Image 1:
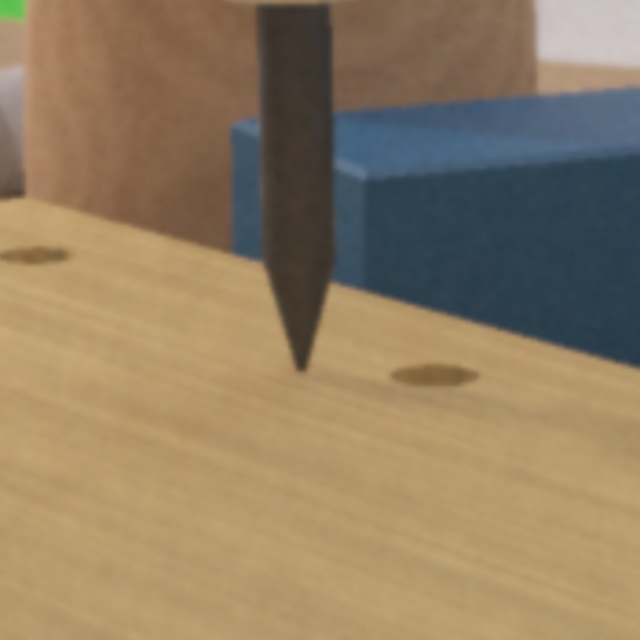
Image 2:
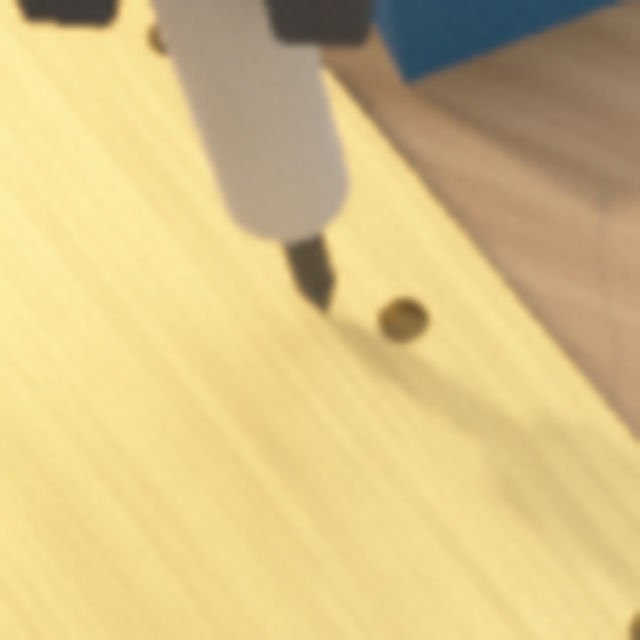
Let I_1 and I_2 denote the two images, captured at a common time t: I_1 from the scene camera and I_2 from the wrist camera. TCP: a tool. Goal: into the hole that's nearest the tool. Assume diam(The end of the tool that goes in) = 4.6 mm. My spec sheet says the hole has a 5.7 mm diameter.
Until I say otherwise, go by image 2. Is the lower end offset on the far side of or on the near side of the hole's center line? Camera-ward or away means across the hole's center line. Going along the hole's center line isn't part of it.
far side

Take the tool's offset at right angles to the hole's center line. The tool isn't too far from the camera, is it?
Yes, it is.

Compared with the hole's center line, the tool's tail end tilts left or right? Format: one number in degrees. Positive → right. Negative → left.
-1
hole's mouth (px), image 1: (434,375)
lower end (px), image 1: (301,370)
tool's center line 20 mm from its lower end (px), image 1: (294,47)
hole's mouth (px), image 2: (403,320)
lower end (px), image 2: (325,313)
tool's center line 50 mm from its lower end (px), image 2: (236,31)
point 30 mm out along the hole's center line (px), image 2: (370,171)
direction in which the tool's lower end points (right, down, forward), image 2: [0.01, 0.35, 0.94]
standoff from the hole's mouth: 0 mm
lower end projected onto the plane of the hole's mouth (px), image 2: (325,314)
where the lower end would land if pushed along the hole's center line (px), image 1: (301,373)
